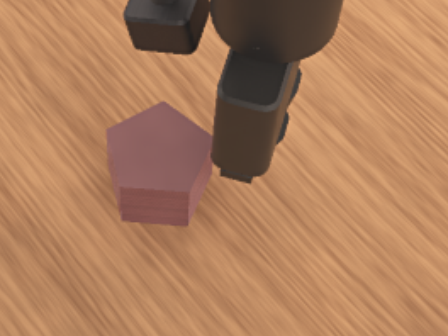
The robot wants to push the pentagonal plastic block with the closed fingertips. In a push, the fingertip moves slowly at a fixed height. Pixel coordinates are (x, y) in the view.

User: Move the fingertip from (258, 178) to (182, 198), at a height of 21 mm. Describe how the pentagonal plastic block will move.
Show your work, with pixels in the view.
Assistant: In the view, it goes mostly left.
The center of mass is at (158, 167).
The push's line passes below the center of mass.
Pushing left, below the center of mass, turns it clockwise.
Answer: It slides, and turns clockwise by about 20° (seen from above).
